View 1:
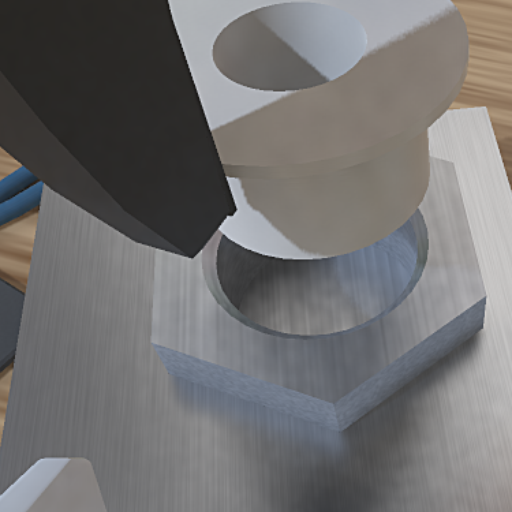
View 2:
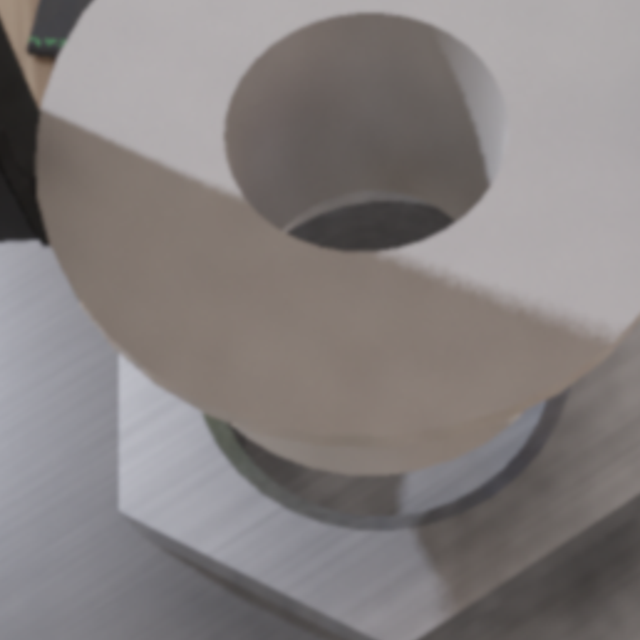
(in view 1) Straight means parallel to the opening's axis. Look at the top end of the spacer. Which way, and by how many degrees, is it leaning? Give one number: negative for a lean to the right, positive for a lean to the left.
+2°
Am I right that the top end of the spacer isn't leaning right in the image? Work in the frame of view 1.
Yes
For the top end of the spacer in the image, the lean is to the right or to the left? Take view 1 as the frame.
left
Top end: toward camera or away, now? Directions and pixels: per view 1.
away
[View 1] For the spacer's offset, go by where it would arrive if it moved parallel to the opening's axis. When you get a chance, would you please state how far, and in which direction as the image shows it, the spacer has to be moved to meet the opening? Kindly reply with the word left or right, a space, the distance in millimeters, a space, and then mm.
left 2.2 mm
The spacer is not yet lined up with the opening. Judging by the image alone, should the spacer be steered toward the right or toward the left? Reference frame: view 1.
Toward the left
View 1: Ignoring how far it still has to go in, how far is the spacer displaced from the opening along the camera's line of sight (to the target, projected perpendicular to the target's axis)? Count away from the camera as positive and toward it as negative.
-1.3 mm
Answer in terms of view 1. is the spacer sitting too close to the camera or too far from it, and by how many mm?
too close to the camera, 1.3 mm
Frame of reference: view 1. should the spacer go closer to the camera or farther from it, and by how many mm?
farther from the camera, 1.3 mm
